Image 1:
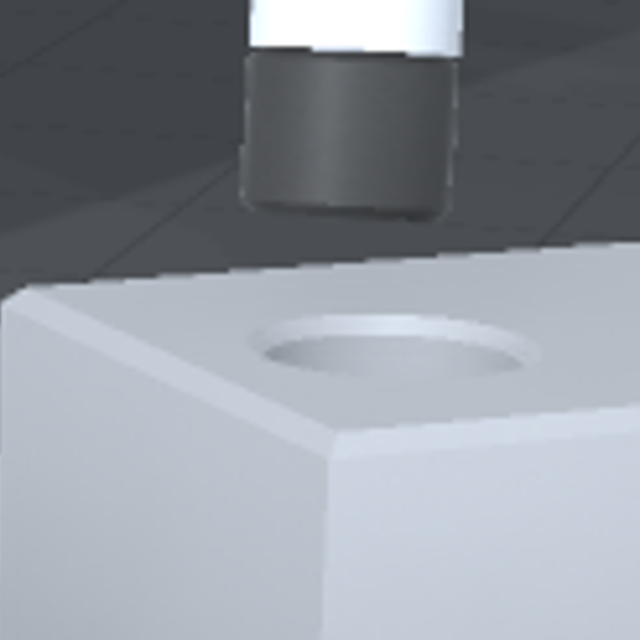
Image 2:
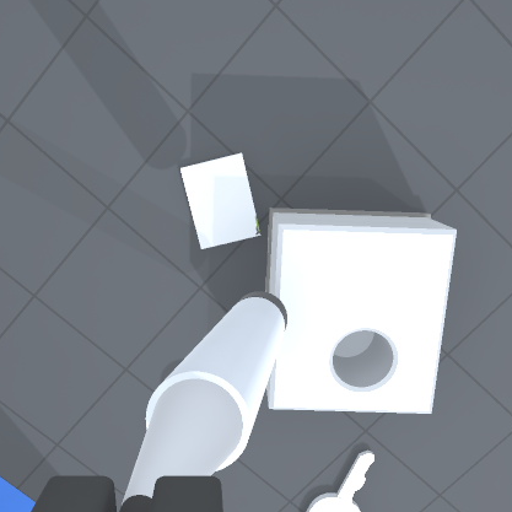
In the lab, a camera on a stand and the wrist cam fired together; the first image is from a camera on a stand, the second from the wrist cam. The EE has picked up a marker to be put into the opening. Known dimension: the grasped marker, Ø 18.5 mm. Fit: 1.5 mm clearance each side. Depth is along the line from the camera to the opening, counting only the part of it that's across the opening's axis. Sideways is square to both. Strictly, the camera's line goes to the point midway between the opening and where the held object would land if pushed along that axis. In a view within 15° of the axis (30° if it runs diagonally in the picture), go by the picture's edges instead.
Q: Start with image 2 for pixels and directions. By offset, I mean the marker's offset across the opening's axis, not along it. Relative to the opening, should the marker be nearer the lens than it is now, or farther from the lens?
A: Farther

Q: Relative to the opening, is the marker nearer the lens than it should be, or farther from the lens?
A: Nearer

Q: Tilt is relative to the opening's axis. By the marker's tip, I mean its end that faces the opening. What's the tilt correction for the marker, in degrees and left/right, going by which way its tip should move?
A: 5° left

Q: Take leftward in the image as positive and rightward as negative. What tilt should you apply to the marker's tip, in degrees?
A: 5°

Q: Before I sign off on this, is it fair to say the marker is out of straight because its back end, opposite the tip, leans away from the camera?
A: No

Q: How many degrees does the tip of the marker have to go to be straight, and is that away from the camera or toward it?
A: 9°, toward the camera

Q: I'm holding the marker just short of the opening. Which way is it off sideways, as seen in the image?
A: Left.

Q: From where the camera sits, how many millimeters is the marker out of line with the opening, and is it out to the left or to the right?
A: 28.1 mm, to the left

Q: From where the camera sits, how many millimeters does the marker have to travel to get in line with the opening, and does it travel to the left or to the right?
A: 28.1 mm, to the right
